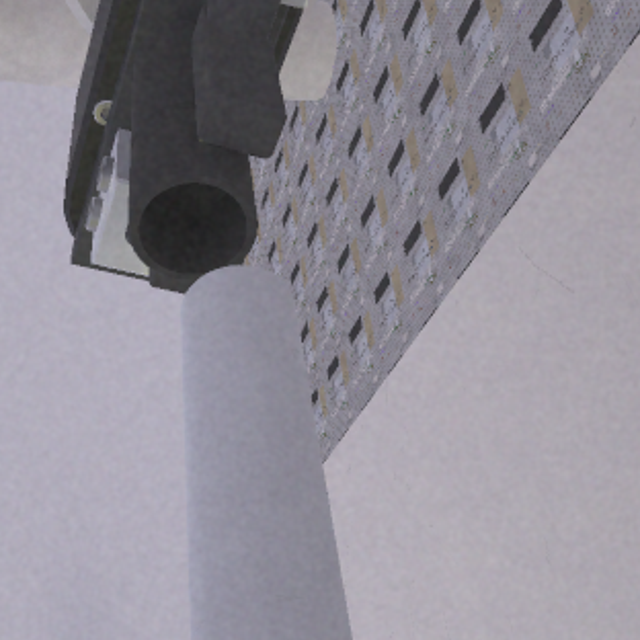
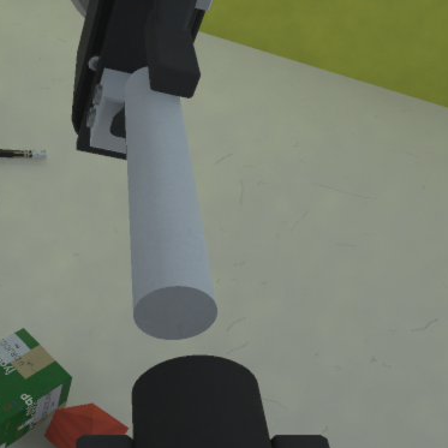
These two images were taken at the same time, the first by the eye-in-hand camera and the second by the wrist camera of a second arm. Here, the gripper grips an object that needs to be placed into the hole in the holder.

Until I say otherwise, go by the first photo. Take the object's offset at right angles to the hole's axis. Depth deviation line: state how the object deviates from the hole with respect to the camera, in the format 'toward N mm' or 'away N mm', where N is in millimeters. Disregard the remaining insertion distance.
away 0.9 mm
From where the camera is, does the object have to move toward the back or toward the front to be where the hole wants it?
front
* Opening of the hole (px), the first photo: (192,230)
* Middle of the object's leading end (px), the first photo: (237,312)
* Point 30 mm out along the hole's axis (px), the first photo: (201,398)
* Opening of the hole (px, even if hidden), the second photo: (194,390)
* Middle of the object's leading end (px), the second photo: (175,314)
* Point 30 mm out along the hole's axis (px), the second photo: (174,226)
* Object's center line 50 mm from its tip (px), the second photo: (155,127)
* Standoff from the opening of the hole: 15.6 mm
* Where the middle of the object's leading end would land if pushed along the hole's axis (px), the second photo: (185,409)
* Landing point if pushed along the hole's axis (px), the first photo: (230,233)
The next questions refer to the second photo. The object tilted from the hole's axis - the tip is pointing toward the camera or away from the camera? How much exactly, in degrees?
0.0°
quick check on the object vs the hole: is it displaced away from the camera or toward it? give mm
away from the camera, 4.3 mm
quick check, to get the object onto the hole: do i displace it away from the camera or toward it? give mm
toward the camera, 4.3 mm
